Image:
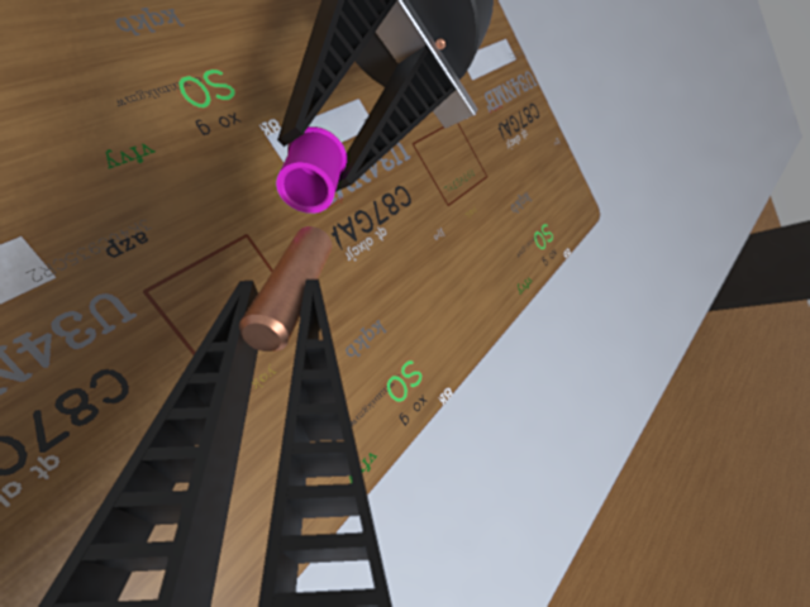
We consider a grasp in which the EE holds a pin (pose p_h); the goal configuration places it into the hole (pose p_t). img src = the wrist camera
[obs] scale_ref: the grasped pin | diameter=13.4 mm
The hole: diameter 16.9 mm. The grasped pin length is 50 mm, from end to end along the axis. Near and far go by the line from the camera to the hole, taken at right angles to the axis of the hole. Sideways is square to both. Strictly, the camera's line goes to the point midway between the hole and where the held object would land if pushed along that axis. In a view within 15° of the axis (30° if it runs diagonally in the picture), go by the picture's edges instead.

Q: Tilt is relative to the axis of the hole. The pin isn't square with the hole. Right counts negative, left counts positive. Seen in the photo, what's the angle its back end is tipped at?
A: 8°
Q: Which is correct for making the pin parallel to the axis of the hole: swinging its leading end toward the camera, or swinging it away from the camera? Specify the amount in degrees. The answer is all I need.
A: toward, 5°
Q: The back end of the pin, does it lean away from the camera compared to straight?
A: No
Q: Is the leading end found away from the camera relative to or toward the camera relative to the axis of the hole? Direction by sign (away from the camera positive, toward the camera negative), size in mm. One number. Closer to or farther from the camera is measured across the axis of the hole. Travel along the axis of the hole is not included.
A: 2.7
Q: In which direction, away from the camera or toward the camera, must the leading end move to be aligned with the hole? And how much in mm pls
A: toward, 2.7 mm
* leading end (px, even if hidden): (314, 241)
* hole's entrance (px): (305, 189)
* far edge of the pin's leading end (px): (310, 252)
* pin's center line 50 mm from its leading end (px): (262, 337)
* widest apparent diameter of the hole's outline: 46 px
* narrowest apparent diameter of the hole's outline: 37 px
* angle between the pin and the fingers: 16°
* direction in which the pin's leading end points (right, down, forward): [0.11, -0.62, 0.78]
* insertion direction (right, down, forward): [0.02, -0.73, 0.69]
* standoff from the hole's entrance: 24.7 mm
